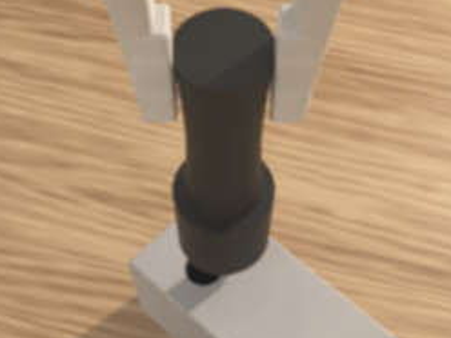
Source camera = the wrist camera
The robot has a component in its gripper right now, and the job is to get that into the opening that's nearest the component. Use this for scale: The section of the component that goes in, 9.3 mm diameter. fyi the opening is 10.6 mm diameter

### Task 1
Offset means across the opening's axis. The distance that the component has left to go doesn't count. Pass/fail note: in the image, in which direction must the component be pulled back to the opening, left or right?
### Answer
Left
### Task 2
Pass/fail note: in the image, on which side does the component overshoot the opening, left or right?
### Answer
Right
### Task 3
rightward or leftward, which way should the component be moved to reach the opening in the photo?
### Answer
leftward
